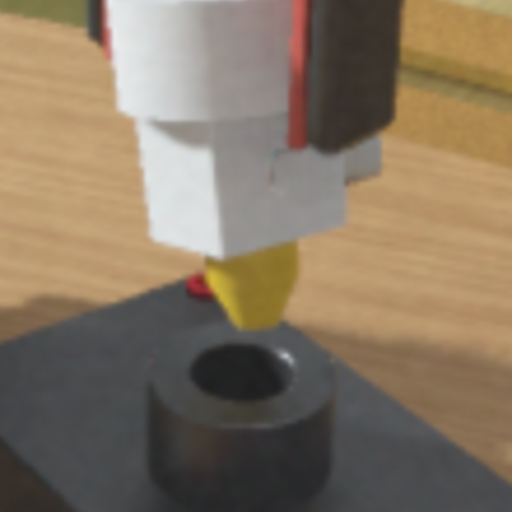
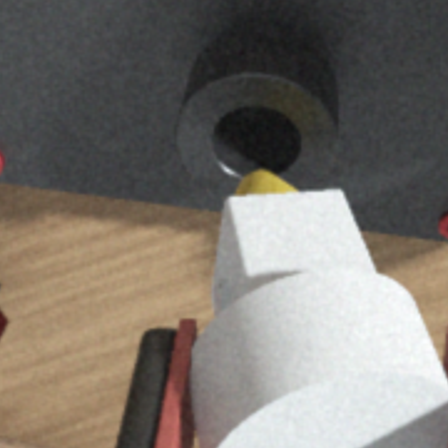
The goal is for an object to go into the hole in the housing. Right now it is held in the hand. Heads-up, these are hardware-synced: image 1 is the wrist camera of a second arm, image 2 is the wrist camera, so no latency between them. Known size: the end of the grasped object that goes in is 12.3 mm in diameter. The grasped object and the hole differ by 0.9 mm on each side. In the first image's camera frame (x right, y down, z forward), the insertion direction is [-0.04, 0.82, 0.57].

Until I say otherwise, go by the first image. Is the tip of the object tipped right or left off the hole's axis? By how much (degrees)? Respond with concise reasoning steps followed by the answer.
Tip at (258, 322)
30 mm back along its center line: (237, 97)
If it were straight, that would be at (266, 117)
The difference has a component of 29.9 px left
At about 7.98 px/mm, that's 29.9 / 7.98 = 3.7 mm
Its rear end leans asin(3.7 / 30) = 7° that way, so its tip points right
Answer: right, 7°
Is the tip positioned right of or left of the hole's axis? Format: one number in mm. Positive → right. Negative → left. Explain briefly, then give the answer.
Tip at (258, 322), hole at (242, 371)
Gap along the axis ≈ 5.9 mm
Pushed straight in, it lands at (256, 360)
Its miss has a component of 14.3 px right
Scale that way ≈ 7.51 px/mm
Offset = 14.3 / 7.51 = 1.9 mm
Answer: 1.9
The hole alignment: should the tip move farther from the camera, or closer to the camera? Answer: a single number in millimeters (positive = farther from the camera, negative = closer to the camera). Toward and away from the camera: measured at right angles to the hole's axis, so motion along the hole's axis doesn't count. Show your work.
The first image: tip at (258, 322), hole at (242, 371)
The second image: tip at (257, 184), hole at (256, 144)
Let g be the gap along the axis, d the offset away from the first image's camera, and s the offset to the right in the first image
s ≈ 1.9 mm
In the first image it looks 6.4 mm out along the axis: 0.83 g + 0.55 d = 6.4
In the second image it looks 1.0 mm across the axis (right is positive): 0.78 d - 0.63 s = 1.0
Solving: g = 5.8 mm, d = 2.8 mm
Answer: -2.8
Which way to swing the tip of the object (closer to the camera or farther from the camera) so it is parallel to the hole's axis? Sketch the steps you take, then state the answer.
If it were straight, the object would be seen about 58° from end-on
It's seen about 73° from end-on
Its rear end leans 73 - 58 = 15° farther from the camera, so its tip points closer to the camera
Answer: farther
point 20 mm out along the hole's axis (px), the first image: (246, 240)
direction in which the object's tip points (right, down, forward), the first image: [0.08, 0.94, 0.33]
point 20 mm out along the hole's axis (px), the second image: (244, 230)
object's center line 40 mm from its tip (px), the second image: (325, 418)
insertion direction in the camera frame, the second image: [0.01, -0.50, 0.86]
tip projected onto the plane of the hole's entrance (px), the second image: (260, 161)
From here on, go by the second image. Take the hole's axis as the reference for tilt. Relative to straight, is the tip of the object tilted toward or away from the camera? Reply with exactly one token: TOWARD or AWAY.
TOWARD
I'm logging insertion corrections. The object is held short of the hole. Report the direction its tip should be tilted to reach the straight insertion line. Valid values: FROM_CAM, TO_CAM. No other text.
FROM_CAM
